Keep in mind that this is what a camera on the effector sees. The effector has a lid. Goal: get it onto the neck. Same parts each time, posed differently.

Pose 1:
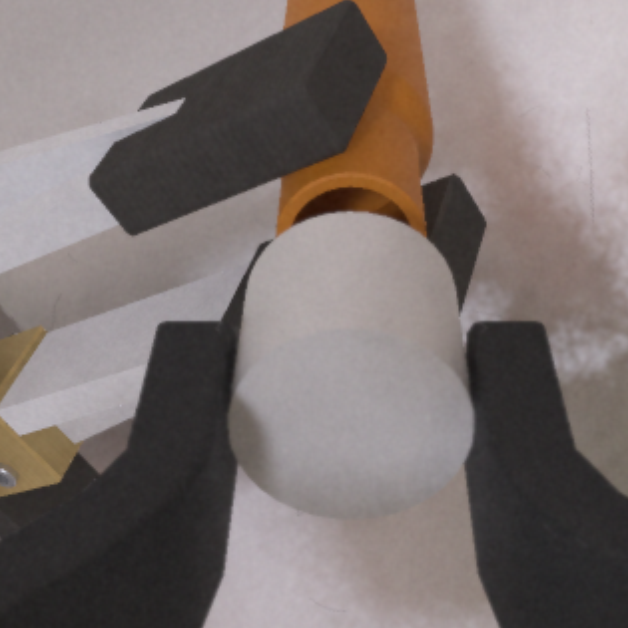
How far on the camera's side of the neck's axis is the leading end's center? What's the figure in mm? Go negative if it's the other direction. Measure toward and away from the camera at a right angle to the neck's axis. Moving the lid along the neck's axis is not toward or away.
0.0
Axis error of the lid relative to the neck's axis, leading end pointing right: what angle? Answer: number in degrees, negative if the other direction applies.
0
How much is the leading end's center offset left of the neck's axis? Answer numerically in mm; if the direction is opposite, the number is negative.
0.0
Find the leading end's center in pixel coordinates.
x=351, y=303
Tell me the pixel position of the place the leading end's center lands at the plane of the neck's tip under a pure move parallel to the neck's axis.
x=351, y=242
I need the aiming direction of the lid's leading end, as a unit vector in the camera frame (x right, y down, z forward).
[0.00, -0.59, 0.81]

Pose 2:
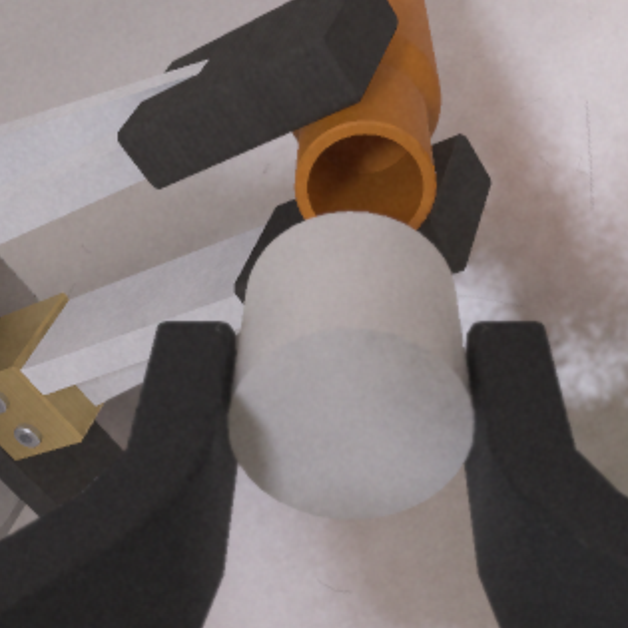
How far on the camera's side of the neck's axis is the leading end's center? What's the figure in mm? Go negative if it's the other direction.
-1.5
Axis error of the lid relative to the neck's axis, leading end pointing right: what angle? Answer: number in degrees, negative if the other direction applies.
0
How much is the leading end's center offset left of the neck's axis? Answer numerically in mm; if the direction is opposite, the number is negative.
+1.6
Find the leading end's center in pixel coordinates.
x=351, y=303
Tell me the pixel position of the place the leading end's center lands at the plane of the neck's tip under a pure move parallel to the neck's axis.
x=351, y=201
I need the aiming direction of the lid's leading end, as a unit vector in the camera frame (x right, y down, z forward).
[0.00, -0.59, 0.81]

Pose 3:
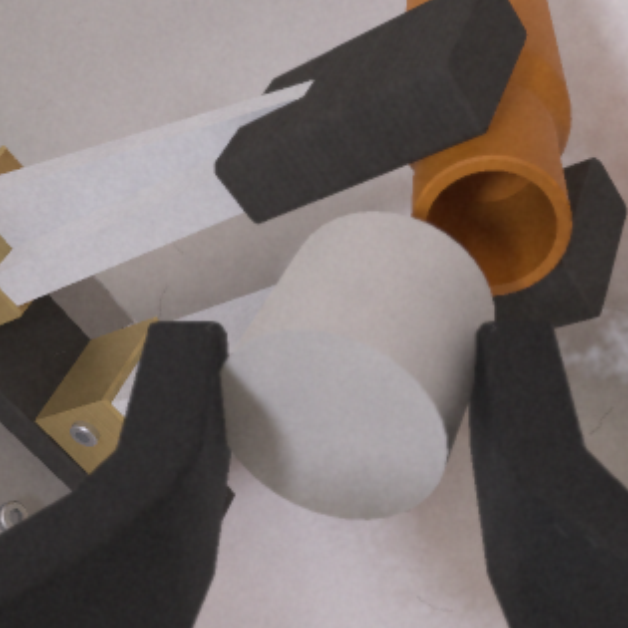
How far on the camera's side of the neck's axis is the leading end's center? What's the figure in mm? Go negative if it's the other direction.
-3.4
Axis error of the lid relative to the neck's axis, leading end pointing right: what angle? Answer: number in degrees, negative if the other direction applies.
+14
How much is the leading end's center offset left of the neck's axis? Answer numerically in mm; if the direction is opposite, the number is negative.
+9.7
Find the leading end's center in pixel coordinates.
x=391, y=303
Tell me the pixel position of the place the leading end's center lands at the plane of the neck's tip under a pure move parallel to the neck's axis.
x=394, y=259
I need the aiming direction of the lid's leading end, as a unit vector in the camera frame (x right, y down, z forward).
[0.30, -0.59, 0.75]

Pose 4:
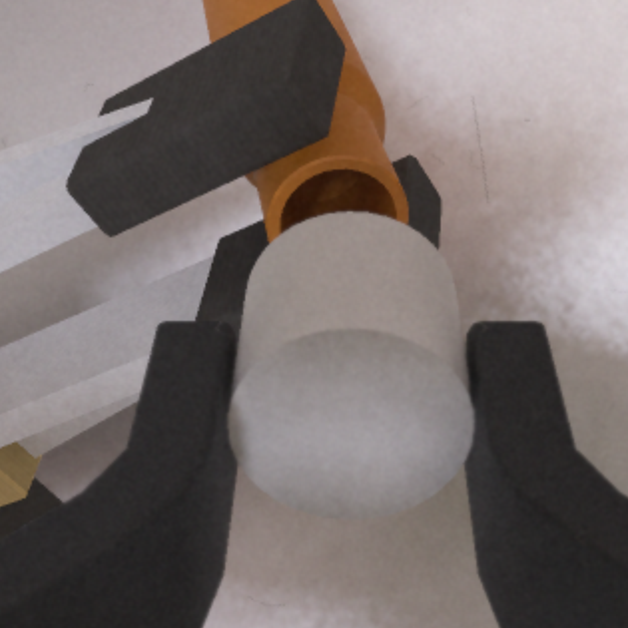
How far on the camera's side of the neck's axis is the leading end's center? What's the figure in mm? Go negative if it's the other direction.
+1.3
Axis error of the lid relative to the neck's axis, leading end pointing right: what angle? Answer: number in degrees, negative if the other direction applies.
+9
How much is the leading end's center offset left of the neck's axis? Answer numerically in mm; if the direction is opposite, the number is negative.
+1.3
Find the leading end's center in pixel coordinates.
x=351, y=303
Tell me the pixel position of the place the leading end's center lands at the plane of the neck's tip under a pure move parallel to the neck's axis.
x=323, y=217
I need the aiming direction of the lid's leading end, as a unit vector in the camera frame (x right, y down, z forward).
[0.00, -0.59, 0.81]

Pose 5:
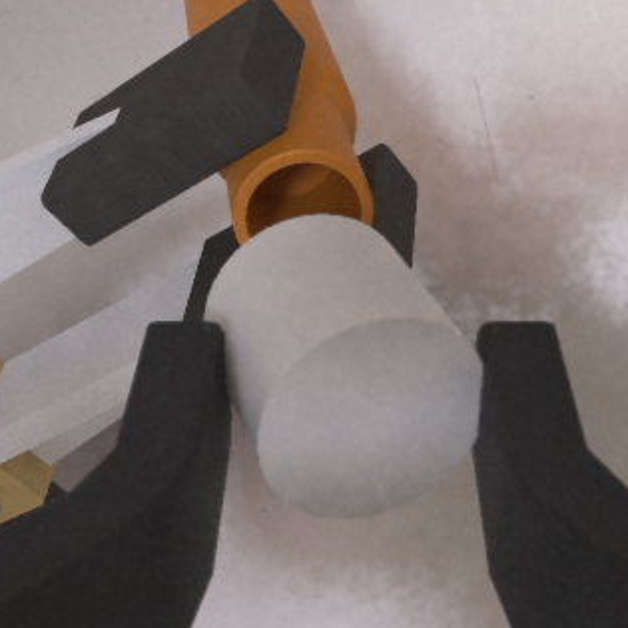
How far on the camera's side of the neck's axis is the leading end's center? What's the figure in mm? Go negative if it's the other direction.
+1.2
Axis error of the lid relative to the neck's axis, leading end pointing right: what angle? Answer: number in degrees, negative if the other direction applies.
-10
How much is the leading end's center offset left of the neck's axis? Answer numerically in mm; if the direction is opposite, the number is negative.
+2.1
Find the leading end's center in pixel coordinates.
x=307, y=309
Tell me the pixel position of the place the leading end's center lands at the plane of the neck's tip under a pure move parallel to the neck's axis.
x=283, y=212
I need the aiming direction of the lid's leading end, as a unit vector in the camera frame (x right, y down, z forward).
[-0.33, -0.53, 0.78]

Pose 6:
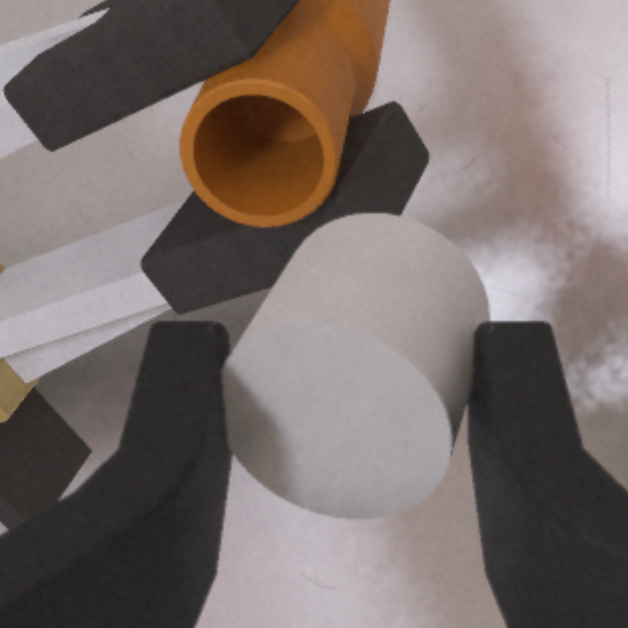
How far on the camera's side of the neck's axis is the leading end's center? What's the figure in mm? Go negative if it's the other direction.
-7.4
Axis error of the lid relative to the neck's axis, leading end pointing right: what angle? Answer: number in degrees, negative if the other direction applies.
+10
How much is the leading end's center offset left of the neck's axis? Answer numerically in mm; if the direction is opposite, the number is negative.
-15.3
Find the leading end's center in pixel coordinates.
x=386, y=306
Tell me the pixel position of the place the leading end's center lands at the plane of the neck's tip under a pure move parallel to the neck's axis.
x=391, y=253
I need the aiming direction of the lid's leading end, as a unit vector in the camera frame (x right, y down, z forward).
[0.26, -0.56, 0.79]

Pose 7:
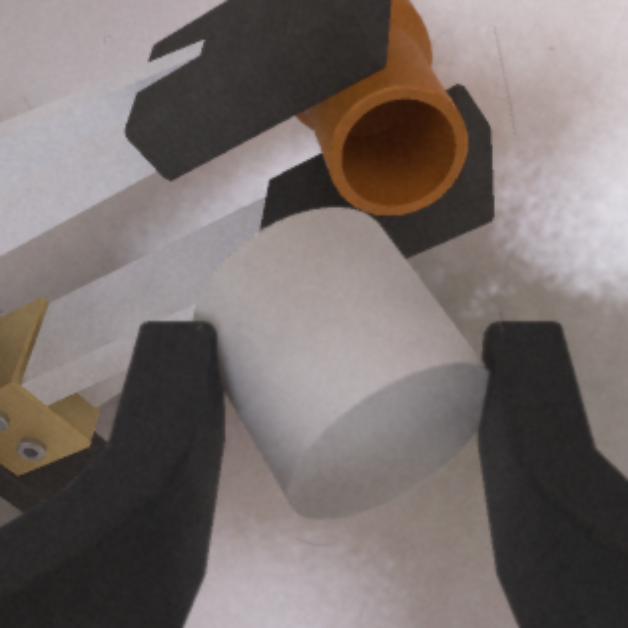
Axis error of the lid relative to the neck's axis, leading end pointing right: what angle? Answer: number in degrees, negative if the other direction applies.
-12
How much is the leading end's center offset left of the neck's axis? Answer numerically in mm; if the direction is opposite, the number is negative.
+15.1
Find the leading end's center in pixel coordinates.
x=290, y=288
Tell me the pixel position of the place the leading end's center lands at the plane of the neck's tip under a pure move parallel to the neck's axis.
x=260, y=174
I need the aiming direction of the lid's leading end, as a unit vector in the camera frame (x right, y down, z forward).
[-0.48, -0.72, 0.49]

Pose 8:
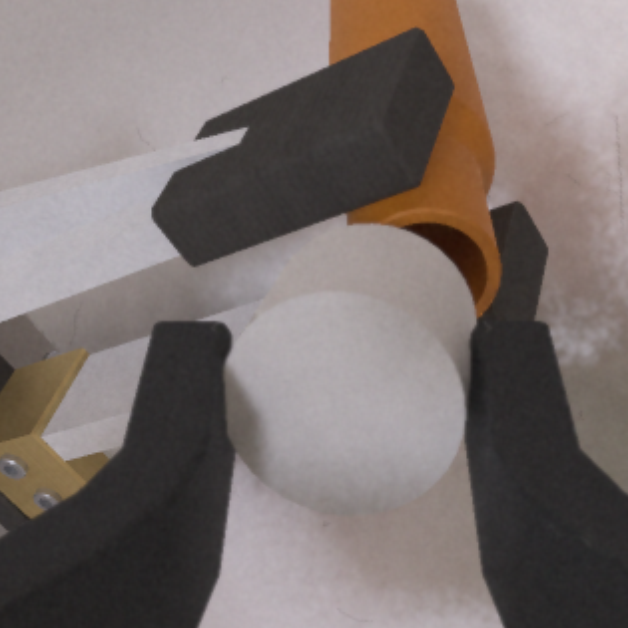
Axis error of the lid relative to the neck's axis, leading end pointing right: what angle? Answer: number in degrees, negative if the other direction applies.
+8
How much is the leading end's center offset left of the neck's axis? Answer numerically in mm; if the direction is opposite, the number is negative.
+5.6
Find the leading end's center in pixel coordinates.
x=372, y=323
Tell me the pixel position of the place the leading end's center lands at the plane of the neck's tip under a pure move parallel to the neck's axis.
x=370, y=279
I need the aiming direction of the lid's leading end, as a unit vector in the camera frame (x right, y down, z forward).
[0.15, -0.39, 0.91]
